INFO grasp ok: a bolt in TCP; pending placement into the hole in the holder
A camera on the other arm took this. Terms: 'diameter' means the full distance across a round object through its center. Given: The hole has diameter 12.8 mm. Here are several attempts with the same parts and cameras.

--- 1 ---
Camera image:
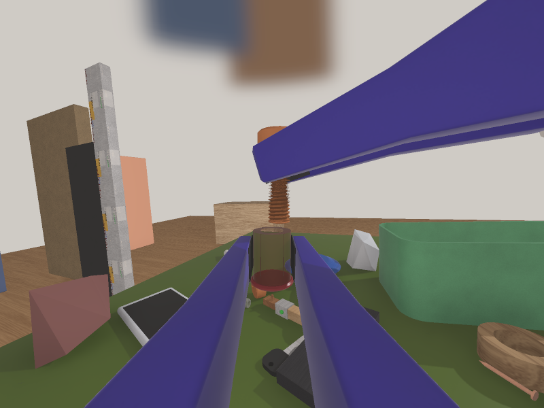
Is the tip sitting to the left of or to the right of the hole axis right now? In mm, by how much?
right, 3.8 mm
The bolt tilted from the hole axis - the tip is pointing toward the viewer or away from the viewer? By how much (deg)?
0°
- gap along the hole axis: 5.0 mm

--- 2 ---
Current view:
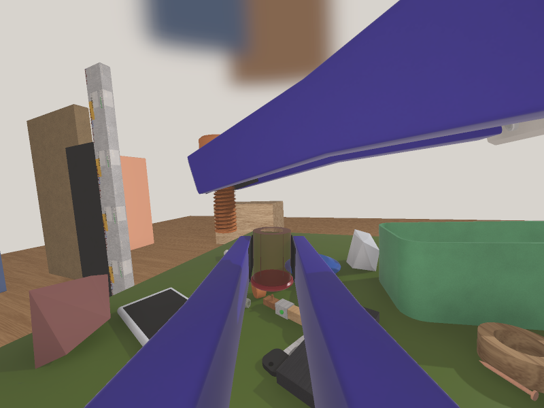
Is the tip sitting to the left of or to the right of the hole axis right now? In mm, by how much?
left, 24.7 mm
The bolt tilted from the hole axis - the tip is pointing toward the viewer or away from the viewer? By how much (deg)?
away, 2°
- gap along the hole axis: 0.6 mm

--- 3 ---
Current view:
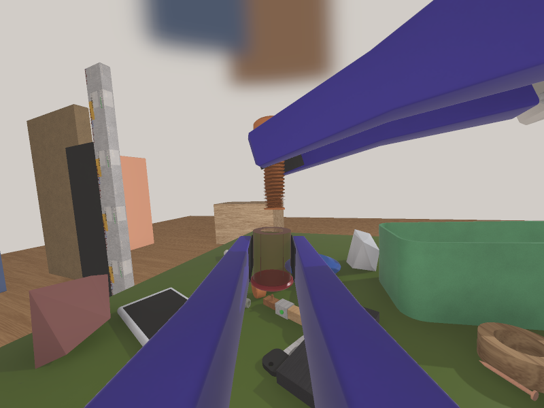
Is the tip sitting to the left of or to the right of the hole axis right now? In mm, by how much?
right, 1.4 mm
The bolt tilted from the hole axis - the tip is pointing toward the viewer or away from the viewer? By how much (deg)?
toward, 6°
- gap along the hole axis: 11.3 mm

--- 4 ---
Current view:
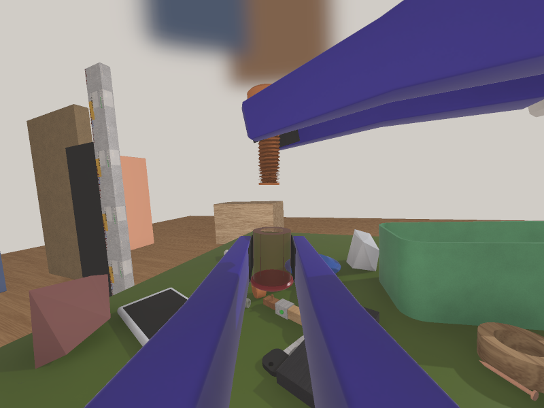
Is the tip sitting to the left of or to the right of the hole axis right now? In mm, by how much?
left, 1.5 mm
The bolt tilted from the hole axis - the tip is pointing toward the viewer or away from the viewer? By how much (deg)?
0°
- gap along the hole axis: 24.9 mm

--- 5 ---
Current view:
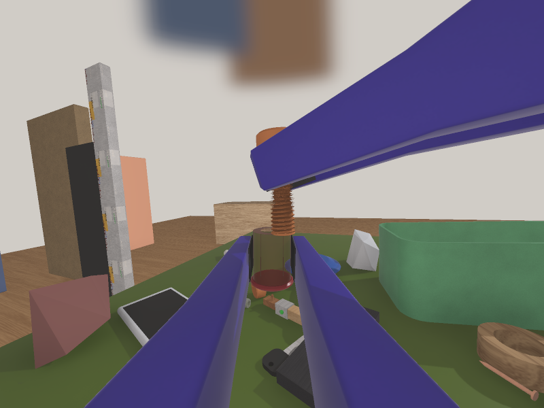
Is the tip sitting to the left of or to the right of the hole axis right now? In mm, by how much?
right, 5.7 mm
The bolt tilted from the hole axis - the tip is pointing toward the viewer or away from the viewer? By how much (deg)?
toward, 2°
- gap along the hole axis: 1.3 mm

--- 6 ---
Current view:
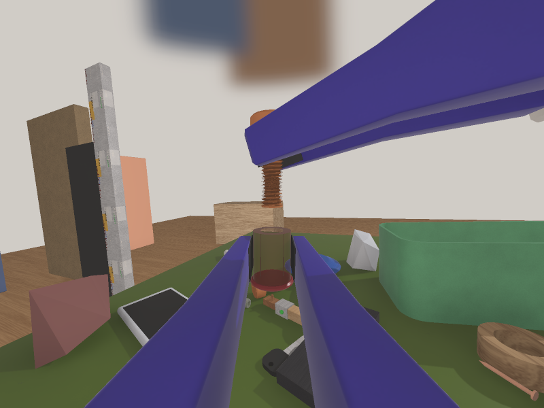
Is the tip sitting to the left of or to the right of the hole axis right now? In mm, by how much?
0.0 mm
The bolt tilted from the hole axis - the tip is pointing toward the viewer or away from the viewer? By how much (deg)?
0°
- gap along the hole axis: 12.9 mm

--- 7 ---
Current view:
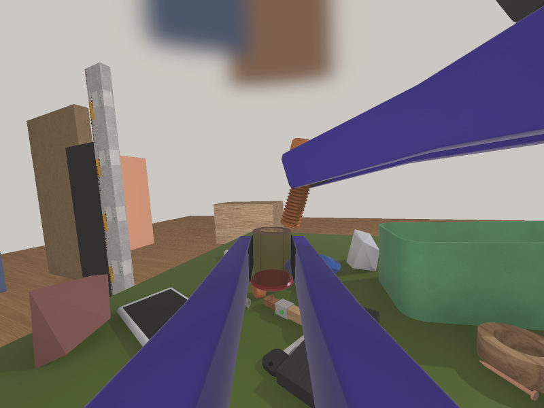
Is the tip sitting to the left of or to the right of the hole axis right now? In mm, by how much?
right, 10.0 mm
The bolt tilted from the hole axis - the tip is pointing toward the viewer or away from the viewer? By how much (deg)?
away, 6°
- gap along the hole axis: 1.6 mm

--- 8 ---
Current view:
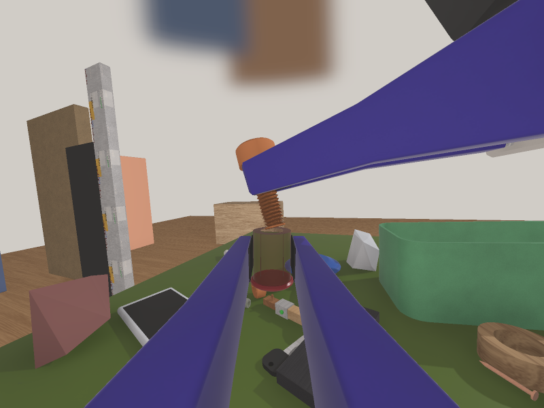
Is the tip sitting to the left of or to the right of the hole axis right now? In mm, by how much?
right, 1.8 mm
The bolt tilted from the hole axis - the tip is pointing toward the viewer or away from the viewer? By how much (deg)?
toward, 13°
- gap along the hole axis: 1.9 mm
